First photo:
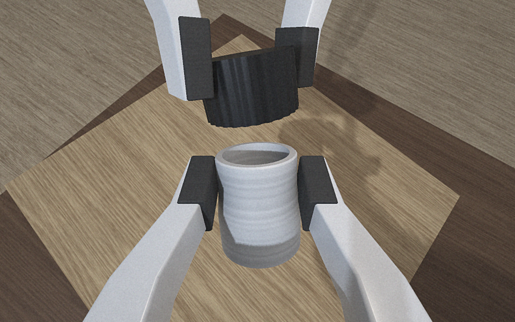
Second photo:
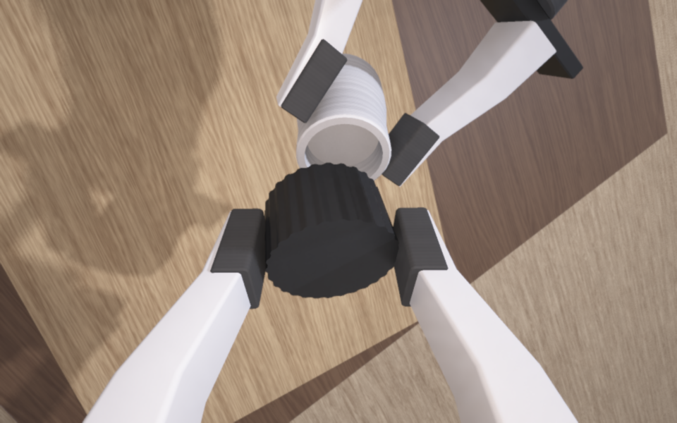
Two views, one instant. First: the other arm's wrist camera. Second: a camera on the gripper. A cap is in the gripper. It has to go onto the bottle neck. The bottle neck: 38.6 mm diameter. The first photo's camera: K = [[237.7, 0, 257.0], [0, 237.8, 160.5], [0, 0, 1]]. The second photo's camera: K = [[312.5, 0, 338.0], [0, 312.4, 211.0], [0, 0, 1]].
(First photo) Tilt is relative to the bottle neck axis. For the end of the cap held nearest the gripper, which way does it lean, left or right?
left
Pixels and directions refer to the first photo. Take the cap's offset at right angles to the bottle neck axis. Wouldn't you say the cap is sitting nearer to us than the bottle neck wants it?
No
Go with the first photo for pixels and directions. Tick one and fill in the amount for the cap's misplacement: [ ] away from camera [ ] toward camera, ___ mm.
Away from camera, 14.4 mm
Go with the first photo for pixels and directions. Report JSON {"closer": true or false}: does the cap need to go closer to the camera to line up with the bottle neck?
{"closer": true}
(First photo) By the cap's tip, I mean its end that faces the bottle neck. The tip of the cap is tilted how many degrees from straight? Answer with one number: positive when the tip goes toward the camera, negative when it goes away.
-6°
